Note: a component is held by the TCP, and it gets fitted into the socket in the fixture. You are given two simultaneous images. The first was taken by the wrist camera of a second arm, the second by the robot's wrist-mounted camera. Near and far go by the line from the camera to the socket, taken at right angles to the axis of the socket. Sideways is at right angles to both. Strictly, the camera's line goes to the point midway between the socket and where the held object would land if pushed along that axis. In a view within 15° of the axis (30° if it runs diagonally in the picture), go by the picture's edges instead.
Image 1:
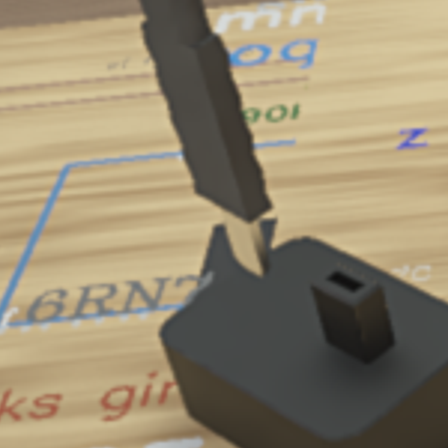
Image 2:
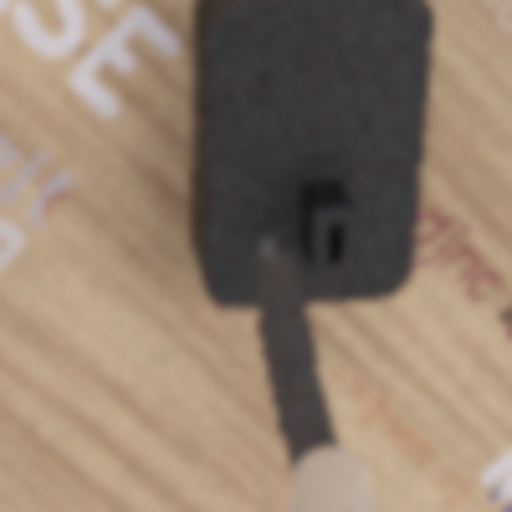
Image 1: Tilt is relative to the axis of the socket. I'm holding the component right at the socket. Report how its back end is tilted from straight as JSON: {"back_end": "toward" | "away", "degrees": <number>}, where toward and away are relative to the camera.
{"back_end": "toward", "degrees": 4}

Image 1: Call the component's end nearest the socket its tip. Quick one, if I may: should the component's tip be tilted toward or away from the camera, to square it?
Toward

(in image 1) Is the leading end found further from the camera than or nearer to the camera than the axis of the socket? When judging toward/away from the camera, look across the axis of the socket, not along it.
Nearer

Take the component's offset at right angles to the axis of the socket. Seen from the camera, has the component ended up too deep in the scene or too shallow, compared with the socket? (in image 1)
Too shallow

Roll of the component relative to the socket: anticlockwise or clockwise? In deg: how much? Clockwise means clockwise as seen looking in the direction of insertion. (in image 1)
Hard to tell from this view: probably between 6° clockwise and 24° anticlockwise. A closer look or another angle would help.

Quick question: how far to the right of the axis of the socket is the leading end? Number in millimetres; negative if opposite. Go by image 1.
-9.3

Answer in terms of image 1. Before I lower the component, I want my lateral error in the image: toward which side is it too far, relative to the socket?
The left.

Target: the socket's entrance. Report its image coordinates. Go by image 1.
[345, 281]

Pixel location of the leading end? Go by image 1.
[255, 268]

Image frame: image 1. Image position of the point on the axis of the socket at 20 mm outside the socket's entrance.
[309, 142]

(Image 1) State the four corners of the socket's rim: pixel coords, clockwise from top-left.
[324, 278], [337, 270], [366, 284], [353, 293]

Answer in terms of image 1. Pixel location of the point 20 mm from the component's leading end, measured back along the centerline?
[211, 127]

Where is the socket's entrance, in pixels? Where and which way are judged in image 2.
[335, 243]

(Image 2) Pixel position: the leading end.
[264, 253]

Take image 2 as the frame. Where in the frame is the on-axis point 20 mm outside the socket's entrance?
[372, 313]

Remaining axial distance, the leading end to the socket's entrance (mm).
7.2 mm

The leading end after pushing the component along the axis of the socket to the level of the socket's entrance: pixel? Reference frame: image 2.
[254, 229]

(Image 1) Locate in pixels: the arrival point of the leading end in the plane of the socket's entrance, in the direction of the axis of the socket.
[270, 317]

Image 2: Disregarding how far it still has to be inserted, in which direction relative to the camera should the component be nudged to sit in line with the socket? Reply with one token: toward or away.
away

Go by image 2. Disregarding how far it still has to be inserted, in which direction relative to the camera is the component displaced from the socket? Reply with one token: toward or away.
toward
